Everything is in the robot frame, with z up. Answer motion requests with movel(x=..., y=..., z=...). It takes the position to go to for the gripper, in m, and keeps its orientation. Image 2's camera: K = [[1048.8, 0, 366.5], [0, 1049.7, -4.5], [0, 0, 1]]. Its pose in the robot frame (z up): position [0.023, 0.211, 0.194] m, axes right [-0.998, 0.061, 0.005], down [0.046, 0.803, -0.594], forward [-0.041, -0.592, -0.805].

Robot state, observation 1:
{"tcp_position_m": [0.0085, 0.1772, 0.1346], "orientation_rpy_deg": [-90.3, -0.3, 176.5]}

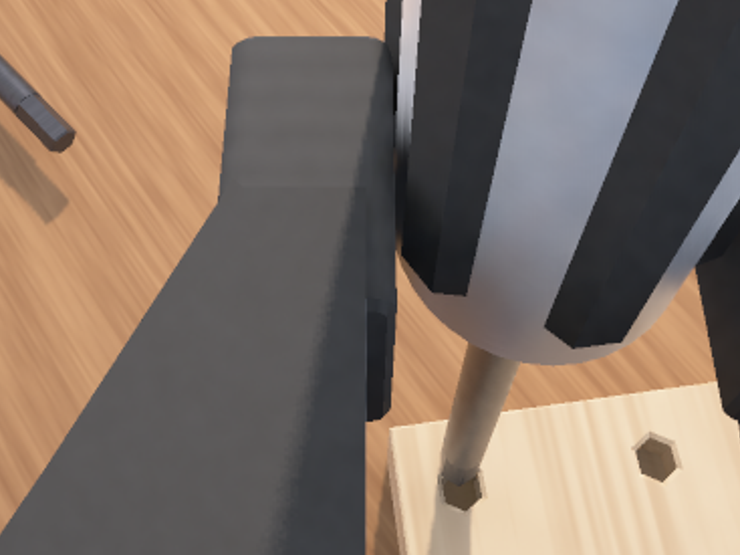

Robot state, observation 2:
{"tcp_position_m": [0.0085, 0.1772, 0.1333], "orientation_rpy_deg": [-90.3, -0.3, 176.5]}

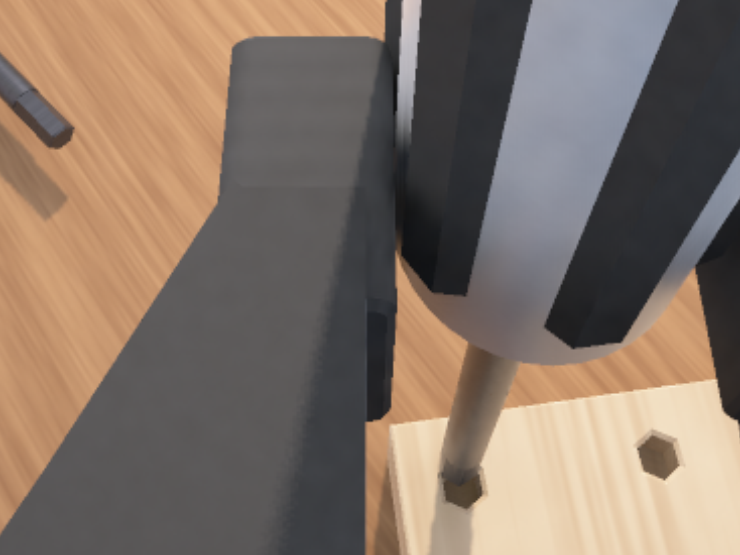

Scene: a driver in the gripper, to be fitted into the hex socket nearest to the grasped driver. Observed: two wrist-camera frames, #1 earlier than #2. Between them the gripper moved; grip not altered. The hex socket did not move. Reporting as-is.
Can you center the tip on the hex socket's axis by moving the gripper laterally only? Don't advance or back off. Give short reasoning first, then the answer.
Now at [0.0085, 0.1772, 0.1333]
Move by [-0.0004, 0.0023, 0.0000]
x: 0.0085 - 0.0004 = 0.0081
y: 0.1772 + 0.0023 = 0.1795
z: 0.1333 + 0.0000 = 0.1333
Final answer: movel(x=0.0081, y=0.1795, z=0.1333)
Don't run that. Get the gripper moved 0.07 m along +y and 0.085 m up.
movel(x=0.0085, y=0.2472, z=0.2183)
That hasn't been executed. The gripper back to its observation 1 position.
movel(x=0.0085, y=0.1772, z=0.1346)
